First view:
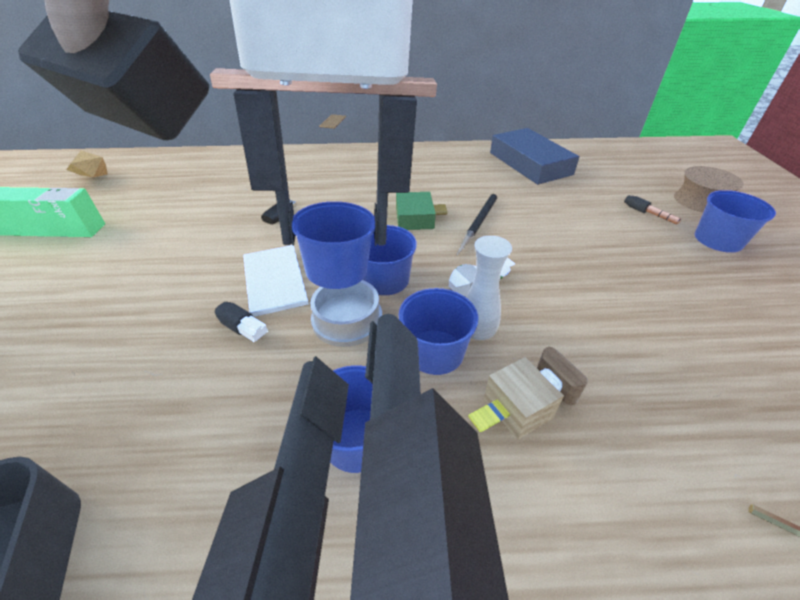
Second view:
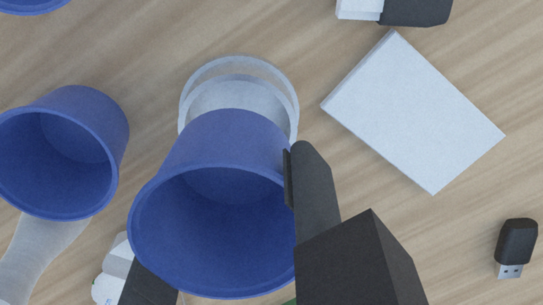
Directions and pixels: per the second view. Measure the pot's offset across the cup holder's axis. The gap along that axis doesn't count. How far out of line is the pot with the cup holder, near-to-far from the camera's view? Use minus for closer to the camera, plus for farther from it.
-4 mm
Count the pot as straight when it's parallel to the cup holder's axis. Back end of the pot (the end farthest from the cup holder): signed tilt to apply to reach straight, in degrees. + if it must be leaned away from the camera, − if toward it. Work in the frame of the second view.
-5°
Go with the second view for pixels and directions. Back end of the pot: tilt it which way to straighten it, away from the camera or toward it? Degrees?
Toward the camera, 5°
